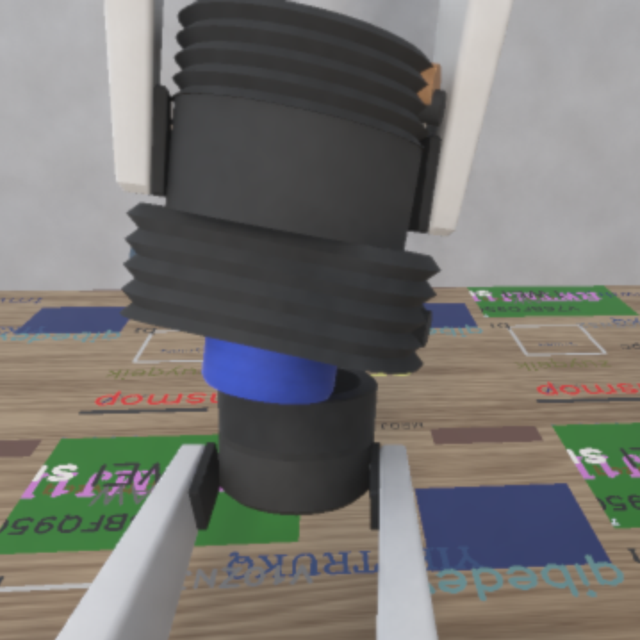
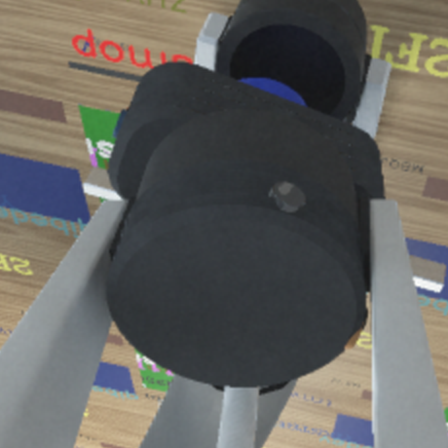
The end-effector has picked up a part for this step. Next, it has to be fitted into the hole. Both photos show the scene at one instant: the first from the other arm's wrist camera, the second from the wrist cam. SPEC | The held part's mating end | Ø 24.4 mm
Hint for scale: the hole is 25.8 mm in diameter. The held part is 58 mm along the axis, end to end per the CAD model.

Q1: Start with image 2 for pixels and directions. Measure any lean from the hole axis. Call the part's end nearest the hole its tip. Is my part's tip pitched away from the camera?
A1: Yes.
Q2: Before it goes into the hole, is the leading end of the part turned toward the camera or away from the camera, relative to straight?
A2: away
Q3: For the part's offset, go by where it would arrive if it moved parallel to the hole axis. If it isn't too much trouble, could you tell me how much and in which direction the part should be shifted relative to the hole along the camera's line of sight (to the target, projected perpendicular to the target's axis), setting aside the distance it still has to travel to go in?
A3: 12.6 mm toward the camera
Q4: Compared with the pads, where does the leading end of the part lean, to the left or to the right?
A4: left
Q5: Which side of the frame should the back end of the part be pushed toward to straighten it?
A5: Left
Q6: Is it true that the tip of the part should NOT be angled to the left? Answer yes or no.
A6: yes
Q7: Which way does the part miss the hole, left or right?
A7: left
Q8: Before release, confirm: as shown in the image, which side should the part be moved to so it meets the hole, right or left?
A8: Right
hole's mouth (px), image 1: [299, 378]
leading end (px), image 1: [268, 385]
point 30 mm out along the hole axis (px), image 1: [302, 227]
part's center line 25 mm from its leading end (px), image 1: [286, 250]
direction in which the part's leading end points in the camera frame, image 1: [-0.18, 0.95, 0.26]
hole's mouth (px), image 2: [287, 78]
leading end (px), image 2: [258, 122]
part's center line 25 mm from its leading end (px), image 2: [251, 188]
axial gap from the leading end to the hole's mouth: 1.6 mm
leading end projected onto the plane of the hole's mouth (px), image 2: [260, 118]
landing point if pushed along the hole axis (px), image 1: [268, 393]
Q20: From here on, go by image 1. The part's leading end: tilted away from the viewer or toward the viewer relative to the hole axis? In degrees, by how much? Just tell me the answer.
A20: toward, 2°
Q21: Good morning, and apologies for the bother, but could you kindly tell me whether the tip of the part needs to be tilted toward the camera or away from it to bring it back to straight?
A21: Away
